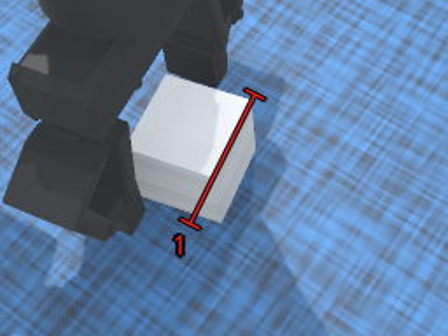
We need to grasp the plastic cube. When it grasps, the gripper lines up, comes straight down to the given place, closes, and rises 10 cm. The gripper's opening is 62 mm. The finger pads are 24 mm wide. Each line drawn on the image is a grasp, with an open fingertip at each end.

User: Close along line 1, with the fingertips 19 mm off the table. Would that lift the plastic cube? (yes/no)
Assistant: yes
